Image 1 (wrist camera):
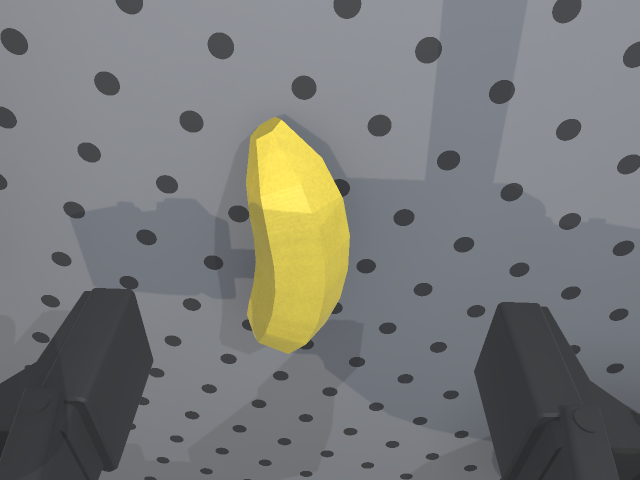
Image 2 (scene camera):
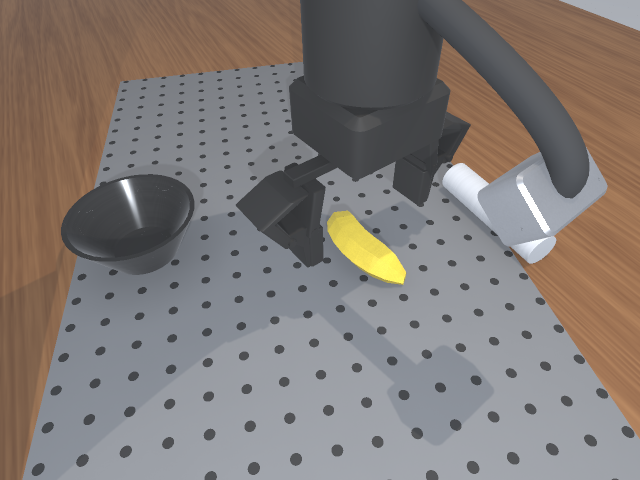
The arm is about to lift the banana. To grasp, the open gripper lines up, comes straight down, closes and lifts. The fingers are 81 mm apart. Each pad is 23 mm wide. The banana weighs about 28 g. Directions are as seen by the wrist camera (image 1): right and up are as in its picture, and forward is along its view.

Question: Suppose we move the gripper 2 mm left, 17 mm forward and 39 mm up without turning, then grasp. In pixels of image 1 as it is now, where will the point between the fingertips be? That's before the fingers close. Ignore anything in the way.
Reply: (307, 180)

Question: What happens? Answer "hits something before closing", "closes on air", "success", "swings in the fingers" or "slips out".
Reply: success

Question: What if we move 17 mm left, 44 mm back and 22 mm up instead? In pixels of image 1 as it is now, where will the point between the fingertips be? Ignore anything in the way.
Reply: (204, 242)

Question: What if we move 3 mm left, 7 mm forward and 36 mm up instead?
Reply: (302, 186)
